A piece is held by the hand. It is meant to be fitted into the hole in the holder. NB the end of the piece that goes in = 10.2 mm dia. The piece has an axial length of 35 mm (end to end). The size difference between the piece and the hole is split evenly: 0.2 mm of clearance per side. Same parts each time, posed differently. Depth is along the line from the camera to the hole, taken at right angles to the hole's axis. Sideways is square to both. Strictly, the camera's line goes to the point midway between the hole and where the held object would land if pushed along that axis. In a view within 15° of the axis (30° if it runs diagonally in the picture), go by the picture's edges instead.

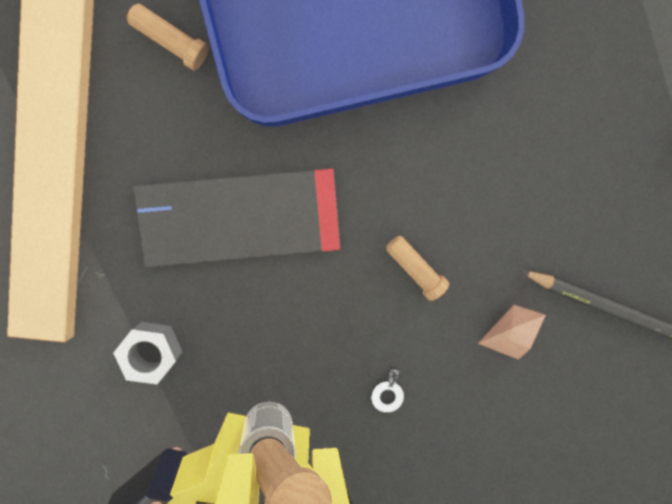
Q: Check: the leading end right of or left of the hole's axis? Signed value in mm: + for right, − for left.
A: -0.1

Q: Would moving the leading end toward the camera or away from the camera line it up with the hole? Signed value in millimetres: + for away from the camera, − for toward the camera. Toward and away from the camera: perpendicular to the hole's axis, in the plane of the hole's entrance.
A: -0.1

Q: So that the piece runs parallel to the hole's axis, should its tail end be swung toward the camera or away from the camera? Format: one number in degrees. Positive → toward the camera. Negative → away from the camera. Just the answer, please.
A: -5
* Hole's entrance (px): (267, 455)
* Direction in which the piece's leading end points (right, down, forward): [-0.34, 0.11, 0.93]
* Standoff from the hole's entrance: 1.1 mm

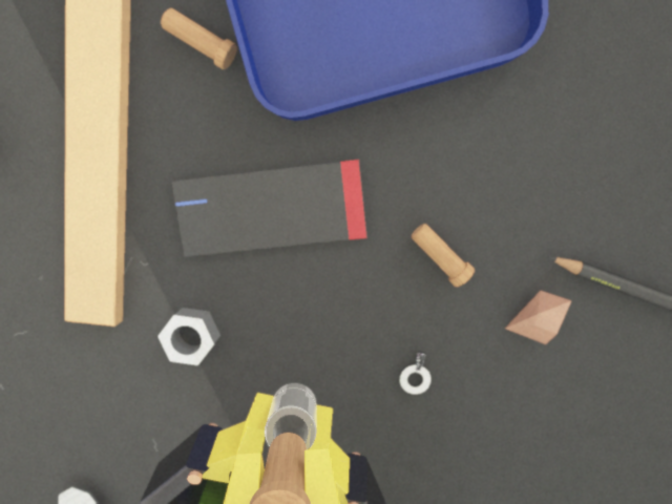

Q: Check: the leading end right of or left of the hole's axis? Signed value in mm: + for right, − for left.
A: 0.0

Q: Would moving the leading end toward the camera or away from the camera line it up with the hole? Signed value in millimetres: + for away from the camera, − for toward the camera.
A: 0.0

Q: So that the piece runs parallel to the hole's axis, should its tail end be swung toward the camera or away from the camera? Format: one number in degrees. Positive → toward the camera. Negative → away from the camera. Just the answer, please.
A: 0
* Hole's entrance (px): (290, 432)
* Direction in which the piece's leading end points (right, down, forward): [-0.05, -0.01, 1.00]
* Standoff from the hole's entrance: 12.6 mm

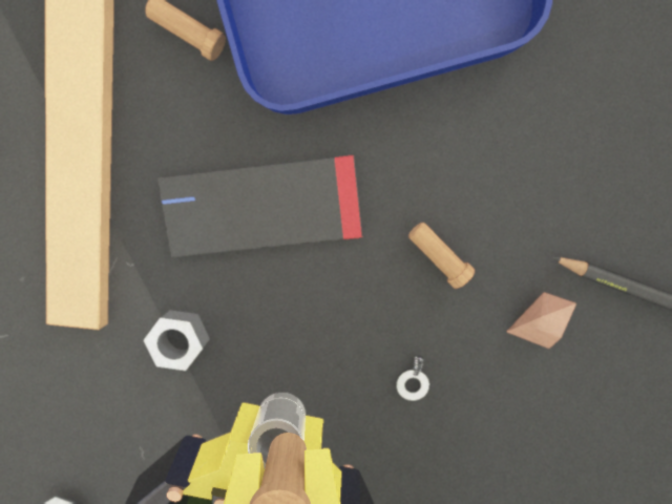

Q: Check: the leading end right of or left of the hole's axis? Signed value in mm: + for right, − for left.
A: 3.5

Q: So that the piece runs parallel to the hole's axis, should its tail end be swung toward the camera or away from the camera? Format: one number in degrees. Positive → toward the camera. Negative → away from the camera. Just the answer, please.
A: 0
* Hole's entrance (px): (275, 447)
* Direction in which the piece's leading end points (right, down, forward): [-0.05, -0.01, 1.00]
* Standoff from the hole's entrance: 1.6 mm

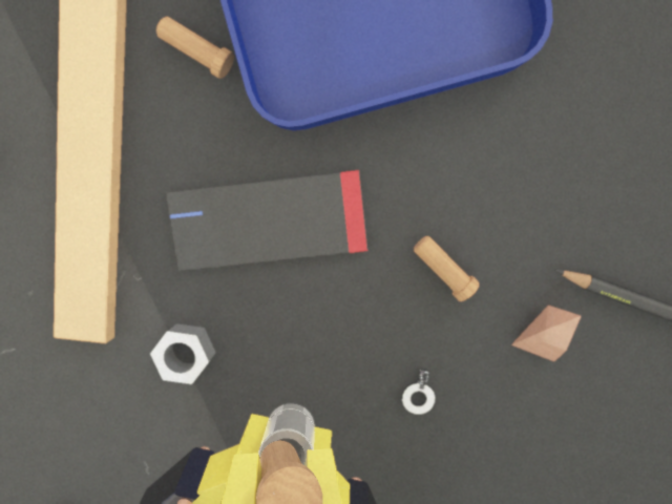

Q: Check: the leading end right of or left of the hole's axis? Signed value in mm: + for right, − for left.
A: -1.9

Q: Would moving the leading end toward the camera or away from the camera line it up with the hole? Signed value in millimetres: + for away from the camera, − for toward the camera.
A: 0.2

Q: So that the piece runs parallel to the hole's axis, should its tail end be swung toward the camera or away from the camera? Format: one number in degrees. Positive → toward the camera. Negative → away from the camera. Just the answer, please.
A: -10
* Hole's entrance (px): (286, 457)
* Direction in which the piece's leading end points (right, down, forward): [-0.19, 0.18, 0.97]
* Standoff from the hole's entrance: 2.7 mm

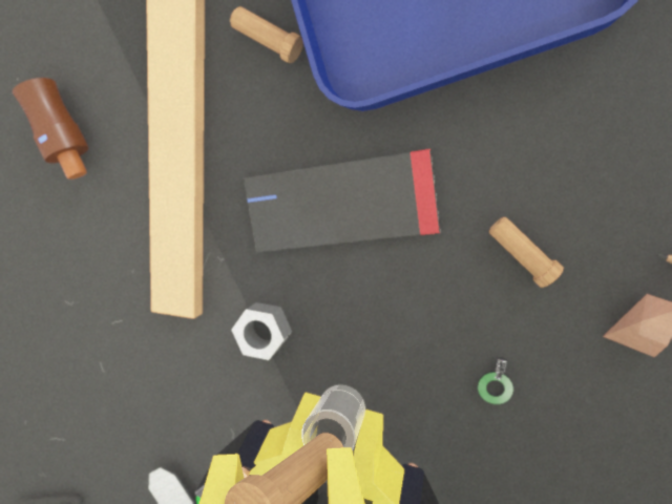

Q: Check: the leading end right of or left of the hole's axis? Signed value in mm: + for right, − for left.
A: 2.1

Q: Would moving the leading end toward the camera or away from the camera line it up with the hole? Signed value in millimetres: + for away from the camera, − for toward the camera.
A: -0.8

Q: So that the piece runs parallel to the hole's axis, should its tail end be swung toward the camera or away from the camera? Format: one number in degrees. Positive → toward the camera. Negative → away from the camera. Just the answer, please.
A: 8
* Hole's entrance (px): (327, 437)
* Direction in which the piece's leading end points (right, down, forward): [0.47, -0.01, 0.88]
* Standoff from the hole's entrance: 5.1 mm

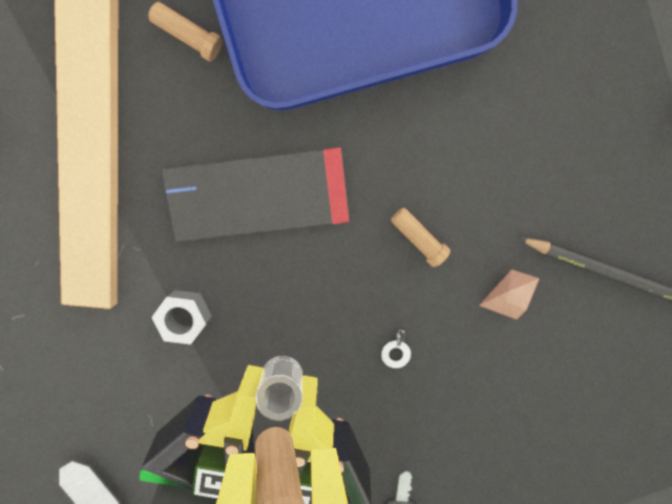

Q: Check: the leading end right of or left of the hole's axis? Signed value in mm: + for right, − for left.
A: 0.3

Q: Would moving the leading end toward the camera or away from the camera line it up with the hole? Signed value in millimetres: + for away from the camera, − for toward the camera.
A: -2.0

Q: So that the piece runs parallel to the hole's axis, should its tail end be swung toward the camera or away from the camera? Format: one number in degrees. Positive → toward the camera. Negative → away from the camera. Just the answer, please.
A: 7
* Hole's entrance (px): (279, 398)
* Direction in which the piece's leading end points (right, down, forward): [-0.19, -0.18, 0.97]
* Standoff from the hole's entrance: 29.1 mm

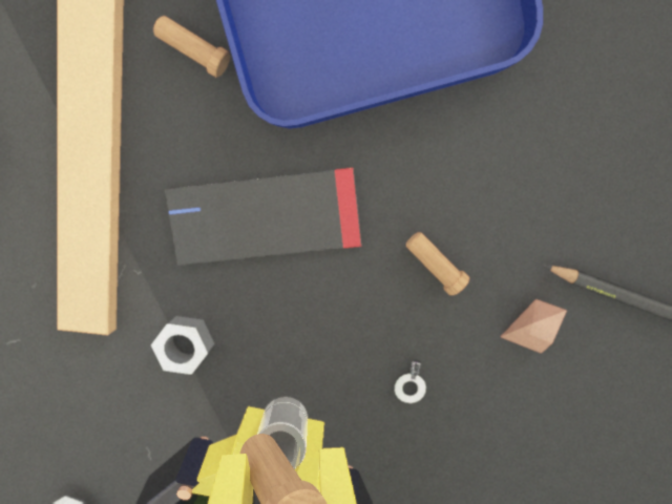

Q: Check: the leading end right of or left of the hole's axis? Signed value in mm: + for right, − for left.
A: -6.0

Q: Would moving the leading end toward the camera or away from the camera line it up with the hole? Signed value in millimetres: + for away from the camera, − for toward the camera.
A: 3.3
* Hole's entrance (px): (280, 448)
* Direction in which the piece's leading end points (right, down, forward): [-0.40, -0.03, 0.92]
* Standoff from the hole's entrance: 12.0 mm
